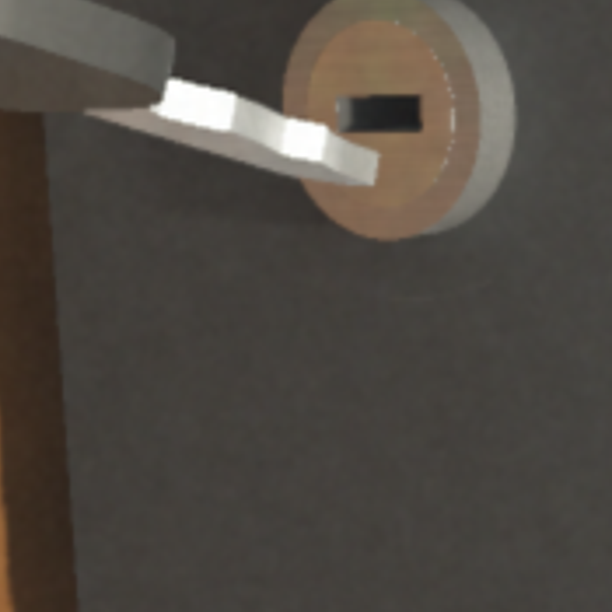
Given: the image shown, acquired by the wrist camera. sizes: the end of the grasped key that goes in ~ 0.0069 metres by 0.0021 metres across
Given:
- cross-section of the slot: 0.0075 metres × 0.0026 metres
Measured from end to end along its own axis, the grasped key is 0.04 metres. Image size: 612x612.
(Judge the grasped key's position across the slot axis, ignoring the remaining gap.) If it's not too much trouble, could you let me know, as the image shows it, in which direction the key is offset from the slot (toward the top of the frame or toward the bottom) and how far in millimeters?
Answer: Toward the bottom of the frame, 3.5 mm
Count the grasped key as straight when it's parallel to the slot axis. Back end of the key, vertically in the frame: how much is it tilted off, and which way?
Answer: 18°, up
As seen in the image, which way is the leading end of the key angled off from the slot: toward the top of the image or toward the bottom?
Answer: bottom
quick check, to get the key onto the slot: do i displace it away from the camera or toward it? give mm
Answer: away from the camera, 5.3 mm
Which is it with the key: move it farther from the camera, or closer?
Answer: Move it farther from the camera, 5.3 mm.
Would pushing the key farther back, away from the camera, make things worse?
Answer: No
